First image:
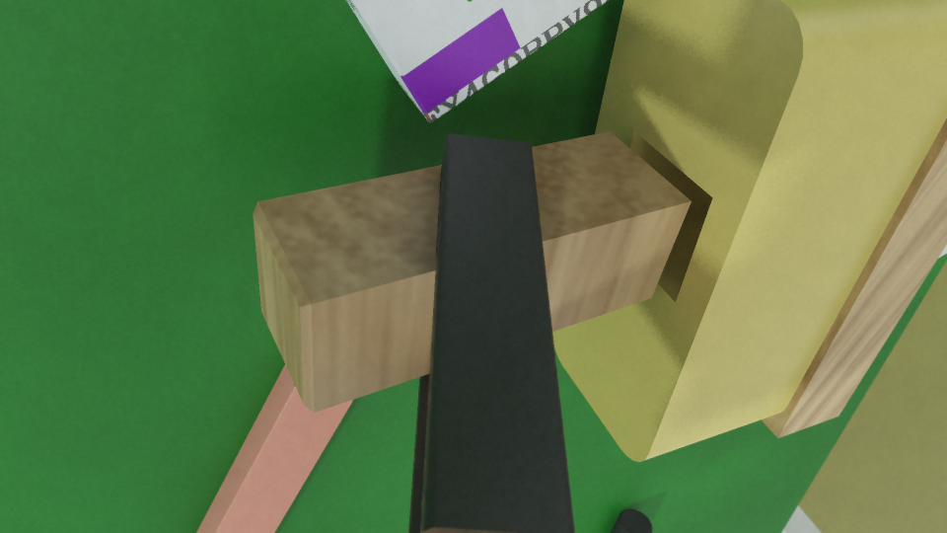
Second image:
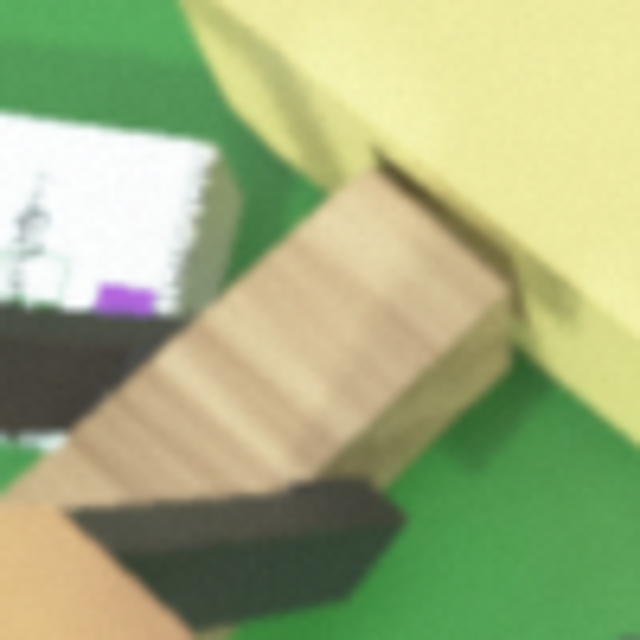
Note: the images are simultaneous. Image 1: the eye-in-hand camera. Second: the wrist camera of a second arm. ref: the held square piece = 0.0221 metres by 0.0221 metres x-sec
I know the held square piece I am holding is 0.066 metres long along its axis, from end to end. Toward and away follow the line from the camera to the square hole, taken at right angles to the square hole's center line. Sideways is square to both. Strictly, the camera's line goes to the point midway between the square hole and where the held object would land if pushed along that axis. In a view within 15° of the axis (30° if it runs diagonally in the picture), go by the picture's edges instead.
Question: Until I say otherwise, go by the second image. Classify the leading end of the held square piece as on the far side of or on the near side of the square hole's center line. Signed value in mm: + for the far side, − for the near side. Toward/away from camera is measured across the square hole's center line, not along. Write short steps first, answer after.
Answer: The second image: tip at (447, 263), square hole at (452, 237)
The first image: tip at (635, 213), square hole at (654, 216)
Let g be the gap along the axis, d the offset away from the second image's camera, and s the offset to the right in the second image
s ≈ 1.7 mm
In the second image it looks 2.7 mm out along the axis: 0.97 g + 0.22 d = 2.7
In the first image it looks -1.2 mm across the axis (down is positive): -0.9 d + 0.45 s = -1.2
Solving: g = 2.3 mm, d = 2.2 mm
Final answer: 2.2

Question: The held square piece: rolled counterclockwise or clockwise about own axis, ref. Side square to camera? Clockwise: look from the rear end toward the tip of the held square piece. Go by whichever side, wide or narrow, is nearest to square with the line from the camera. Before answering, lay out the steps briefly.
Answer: Across its tip, its midline runs from (386, 211) to (508, 316)
Square to the camera, that would run from (388, 201) to (505, 325)
So it's rolled about 20° counterclockwise
Final answer: counterclockwise

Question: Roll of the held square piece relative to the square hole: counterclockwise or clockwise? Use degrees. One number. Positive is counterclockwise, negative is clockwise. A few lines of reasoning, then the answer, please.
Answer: Across its tip, its midline runs from (386, 211) to (508, 316)
Matched to the square hole, that would run from (386, 213) to (508, 314)
So it's rolled about 4° clockwise
Final answer: -4

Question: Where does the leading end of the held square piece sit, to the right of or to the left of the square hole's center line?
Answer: right

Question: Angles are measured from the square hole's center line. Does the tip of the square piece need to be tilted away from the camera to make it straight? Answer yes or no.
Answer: no

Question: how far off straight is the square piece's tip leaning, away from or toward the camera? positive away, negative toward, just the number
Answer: +5°

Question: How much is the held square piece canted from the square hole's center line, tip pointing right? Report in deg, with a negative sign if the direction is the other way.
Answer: 3
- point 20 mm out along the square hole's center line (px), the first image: (559, 235)
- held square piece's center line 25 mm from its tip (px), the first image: (521, 244)
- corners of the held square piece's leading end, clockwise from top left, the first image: (617, 138), (689, 201), (654, 288), (590, 224)
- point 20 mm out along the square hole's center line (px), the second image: (335, 358)
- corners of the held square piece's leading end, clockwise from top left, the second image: (381, 171), (508, 280), (508, 350), (390, 248)
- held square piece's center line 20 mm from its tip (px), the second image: (326, 375)
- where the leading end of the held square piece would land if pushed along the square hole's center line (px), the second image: (459, 250)
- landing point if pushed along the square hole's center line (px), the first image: (645, 211)

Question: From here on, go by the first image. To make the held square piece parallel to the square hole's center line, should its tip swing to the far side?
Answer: no

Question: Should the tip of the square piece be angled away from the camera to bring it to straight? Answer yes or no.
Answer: no

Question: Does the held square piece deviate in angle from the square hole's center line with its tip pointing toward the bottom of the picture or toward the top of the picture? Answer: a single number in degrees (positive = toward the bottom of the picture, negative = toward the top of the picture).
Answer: -3
